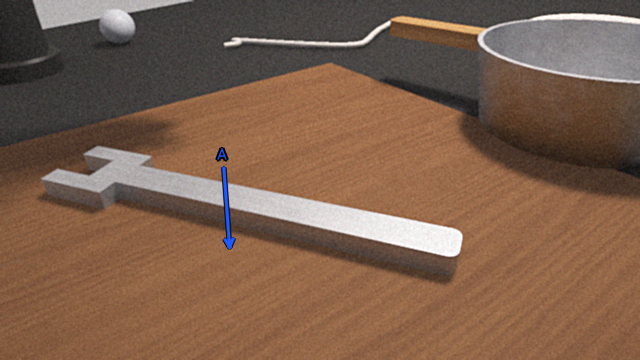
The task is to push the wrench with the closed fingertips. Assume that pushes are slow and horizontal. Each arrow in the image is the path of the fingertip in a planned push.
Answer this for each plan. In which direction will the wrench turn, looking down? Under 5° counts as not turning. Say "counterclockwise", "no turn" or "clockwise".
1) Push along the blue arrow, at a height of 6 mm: clockwise
